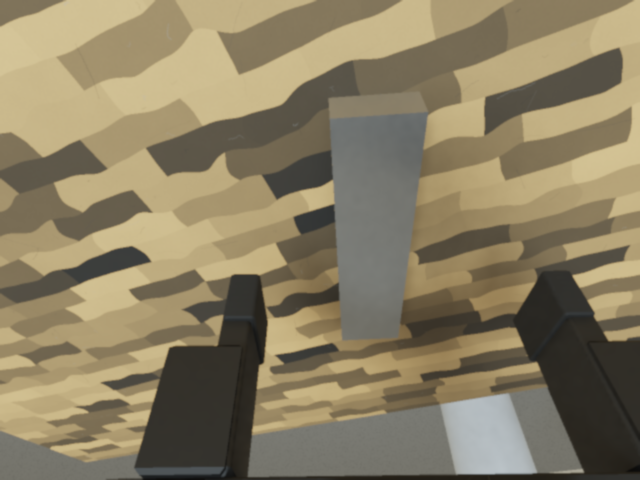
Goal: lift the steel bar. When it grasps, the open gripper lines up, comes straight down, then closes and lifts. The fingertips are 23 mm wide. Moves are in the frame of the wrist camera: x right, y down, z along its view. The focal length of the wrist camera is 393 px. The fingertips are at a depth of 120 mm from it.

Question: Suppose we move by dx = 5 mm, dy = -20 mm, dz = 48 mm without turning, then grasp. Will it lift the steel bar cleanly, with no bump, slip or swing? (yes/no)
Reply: yes
